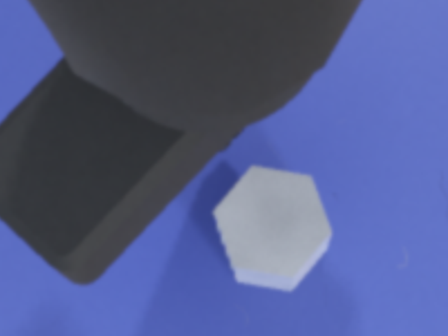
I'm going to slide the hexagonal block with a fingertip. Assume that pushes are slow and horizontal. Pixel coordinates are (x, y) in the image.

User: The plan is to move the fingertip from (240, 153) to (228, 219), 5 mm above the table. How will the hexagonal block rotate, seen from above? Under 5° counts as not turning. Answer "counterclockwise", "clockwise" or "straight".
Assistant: counterclockwise
